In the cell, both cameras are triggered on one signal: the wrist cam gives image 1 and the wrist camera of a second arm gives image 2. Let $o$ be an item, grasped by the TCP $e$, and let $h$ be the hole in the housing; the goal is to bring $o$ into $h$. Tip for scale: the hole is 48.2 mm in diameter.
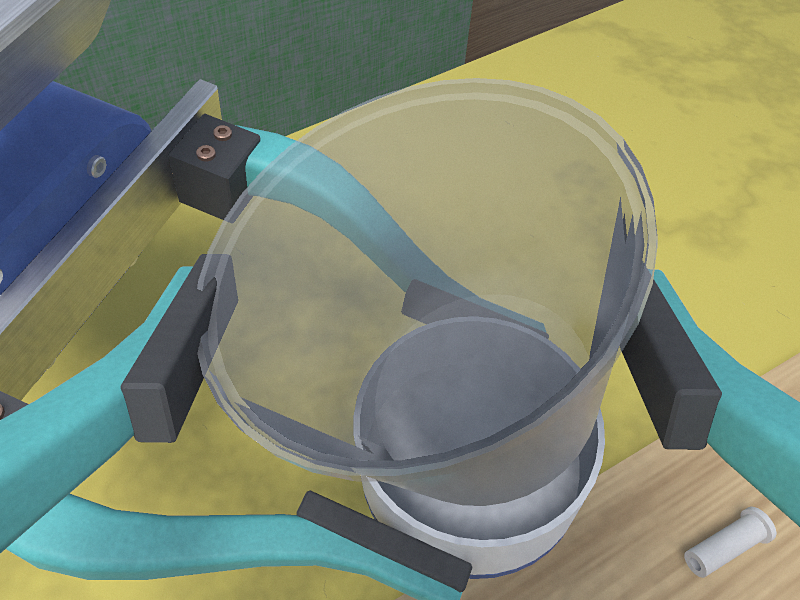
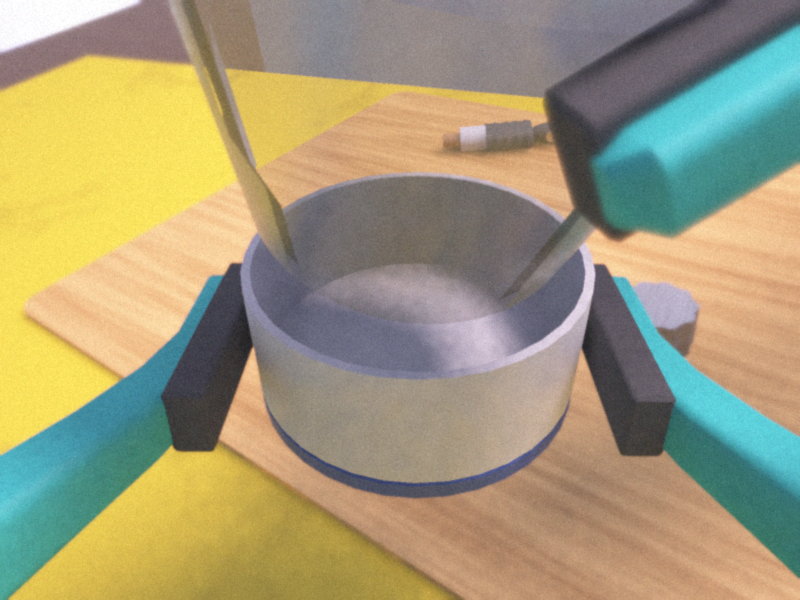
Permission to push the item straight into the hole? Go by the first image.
No. Swing the item's tail end 17° right and 6° away from the camera, pivoting on its leading end. Then slide it straight in.
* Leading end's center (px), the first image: (480,390)
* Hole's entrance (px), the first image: (477,419)
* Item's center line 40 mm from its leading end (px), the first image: (418,271)
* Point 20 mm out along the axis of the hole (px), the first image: (486,370)
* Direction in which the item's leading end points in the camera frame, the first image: [0.32, 0.53, 0.79]
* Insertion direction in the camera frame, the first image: [0.02, 0.58, 0.81]
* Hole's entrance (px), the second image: (416,255)
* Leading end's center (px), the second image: (413,187)
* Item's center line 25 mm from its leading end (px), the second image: (446,18)
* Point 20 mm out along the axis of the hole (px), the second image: (417,126)
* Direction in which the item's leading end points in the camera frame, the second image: [-0.12, 0.58, 0.81]
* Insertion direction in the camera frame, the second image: [0.01, 0.78, 0.62]
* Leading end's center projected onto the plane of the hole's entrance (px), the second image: (413,257)
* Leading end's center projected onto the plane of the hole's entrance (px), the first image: (476,416)
